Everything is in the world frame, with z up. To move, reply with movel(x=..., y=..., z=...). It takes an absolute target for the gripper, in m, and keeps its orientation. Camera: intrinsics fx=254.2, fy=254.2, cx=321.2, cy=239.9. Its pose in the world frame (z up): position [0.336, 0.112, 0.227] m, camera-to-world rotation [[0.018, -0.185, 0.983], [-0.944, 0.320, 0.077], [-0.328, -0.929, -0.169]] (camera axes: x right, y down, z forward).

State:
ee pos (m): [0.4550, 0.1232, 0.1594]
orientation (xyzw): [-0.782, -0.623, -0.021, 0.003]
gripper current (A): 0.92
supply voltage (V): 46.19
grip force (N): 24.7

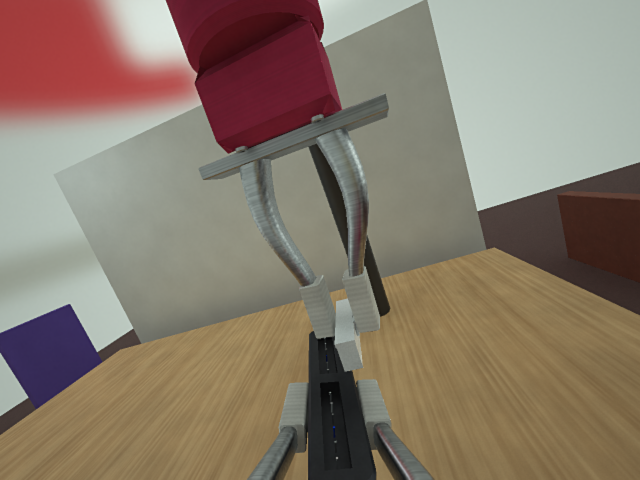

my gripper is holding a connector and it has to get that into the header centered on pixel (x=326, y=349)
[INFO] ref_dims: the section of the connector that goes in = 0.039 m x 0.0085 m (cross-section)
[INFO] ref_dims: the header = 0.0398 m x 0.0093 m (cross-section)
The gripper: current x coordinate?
0.4550

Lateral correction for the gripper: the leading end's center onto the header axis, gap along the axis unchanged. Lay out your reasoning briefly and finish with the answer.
Now at [0.4550, 0.1232, 0.1594]
Move by [0.0143, 0.0136, 0.0040]
x: 0.4550 + 0.0143 = 0.4693
y: 0.1232 + 0.0136 = 0.1368
z: 0.1594 + 0.0040 = 0.1634
Answer: movel(x=0.4693, y=0.1368, z=0.1634)
